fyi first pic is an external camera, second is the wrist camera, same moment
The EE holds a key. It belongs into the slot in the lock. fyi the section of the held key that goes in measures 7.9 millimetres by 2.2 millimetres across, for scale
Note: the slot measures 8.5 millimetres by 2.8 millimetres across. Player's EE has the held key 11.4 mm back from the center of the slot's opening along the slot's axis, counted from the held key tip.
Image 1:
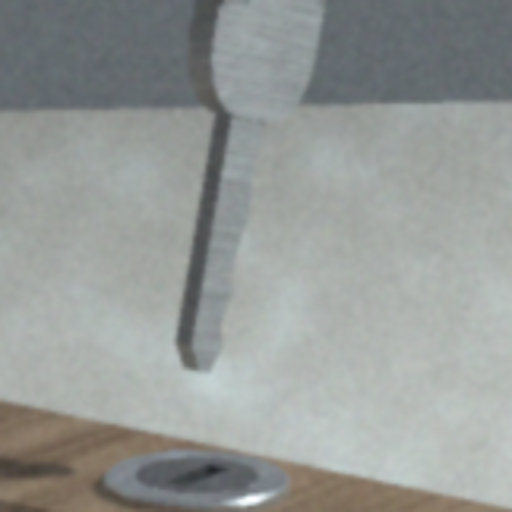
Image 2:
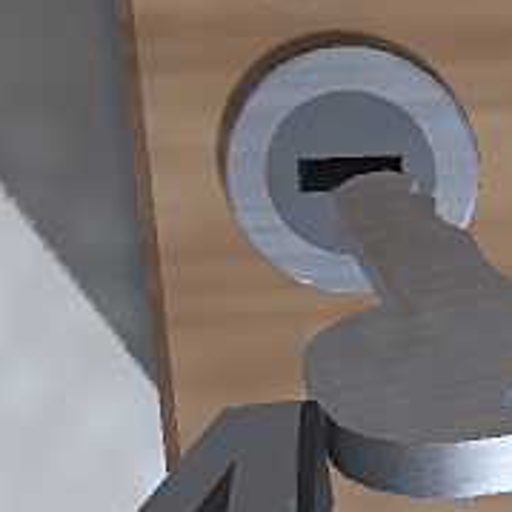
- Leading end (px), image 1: (196, 370)
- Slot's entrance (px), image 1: (197, 475)
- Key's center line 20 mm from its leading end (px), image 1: (227, 196)
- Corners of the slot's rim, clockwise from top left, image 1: (164, 482), (208, 464), (229, 469), (185, 486)
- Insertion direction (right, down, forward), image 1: [-0.04, 0.98, 0.21]
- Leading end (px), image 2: (373, 186)
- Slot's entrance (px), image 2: (350, 173)
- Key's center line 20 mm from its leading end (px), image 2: (431, 268)
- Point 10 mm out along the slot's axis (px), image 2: (341, 211)
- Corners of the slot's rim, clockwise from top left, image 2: (297, 159), (401, 154), (403, 188), (299, 192)
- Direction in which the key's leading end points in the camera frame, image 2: [-0.25, -0.34, 0.91]
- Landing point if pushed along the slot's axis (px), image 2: (382, 145)
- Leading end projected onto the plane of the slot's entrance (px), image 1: (194, 466)
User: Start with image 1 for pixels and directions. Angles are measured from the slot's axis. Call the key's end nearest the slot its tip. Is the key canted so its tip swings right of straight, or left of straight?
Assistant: Left
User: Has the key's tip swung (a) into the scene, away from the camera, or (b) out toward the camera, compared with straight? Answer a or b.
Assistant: b
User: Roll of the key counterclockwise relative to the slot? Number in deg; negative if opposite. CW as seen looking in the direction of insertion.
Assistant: 3
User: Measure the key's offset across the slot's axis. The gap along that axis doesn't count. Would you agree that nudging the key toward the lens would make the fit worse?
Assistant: No
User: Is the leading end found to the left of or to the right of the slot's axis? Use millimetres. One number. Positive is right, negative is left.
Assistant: -0.3
